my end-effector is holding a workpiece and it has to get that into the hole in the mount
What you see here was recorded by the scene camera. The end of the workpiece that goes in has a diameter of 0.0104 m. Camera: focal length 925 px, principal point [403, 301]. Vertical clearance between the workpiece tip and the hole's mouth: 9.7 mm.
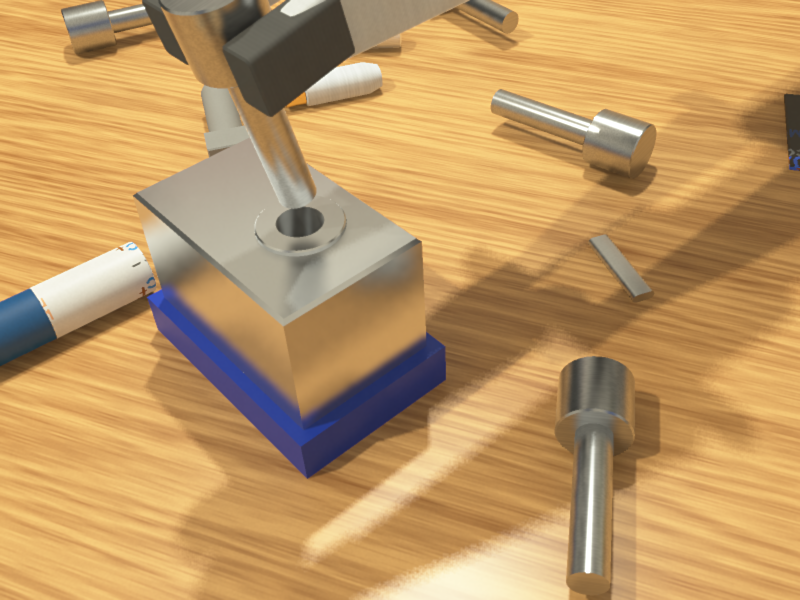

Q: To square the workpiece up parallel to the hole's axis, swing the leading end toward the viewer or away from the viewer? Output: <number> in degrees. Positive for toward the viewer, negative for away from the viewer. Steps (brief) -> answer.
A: If it were straight, the workpiece would be seen about 54° from end-on
It's seen about 47° from end-on
Its tail end leans 54 - 47 = 7° toward the viewer, so its leading end points away from the viewer
Final answer: 7
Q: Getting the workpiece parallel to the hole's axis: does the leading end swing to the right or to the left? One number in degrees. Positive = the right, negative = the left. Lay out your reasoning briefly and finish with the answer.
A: Leading end at [297, 194]
50 mm back along its center line: [230, 38]
If it were straight, that would be at [269, 15]
The difference has a component of 41.7 px to the left
At about 4.52 px/mm, that's 41.7 / 4.52 = 9.2 mm
Its tail end leans asin(9.2 / 50) = 11° that way, so its leading end points to the right
Final answer: -11
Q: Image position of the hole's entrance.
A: [300, 221]
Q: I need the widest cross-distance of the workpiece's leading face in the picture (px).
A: 39 px
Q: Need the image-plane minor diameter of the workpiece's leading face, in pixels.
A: 27 px
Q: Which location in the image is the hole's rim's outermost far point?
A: [297, 207]
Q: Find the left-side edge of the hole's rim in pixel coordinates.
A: [275, 225]
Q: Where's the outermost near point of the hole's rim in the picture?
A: [302, 236]
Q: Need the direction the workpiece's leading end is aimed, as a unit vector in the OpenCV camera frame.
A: [0.21, 0.59, 0.78]
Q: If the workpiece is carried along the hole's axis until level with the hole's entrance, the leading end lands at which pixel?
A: [302, 222]
